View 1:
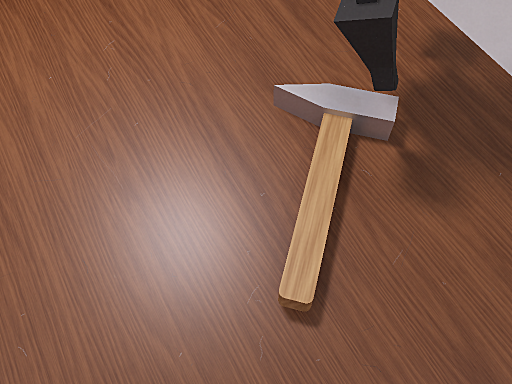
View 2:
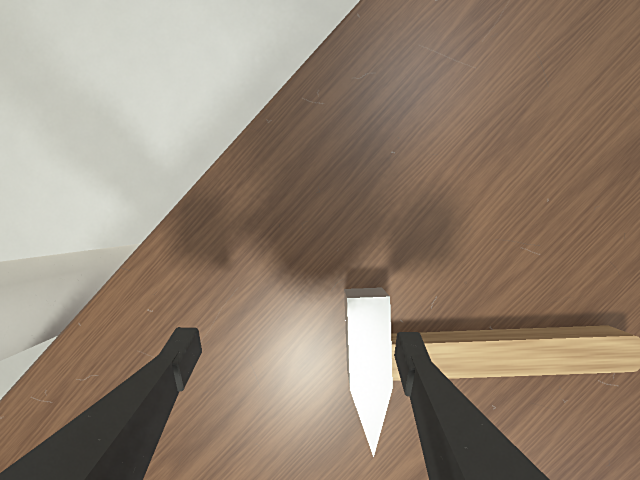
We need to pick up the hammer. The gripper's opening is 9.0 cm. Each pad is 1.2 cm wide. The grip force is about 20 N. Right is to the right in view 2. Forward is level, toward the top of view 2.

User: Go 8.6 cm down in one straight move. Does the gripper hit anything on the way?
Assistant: Yes.
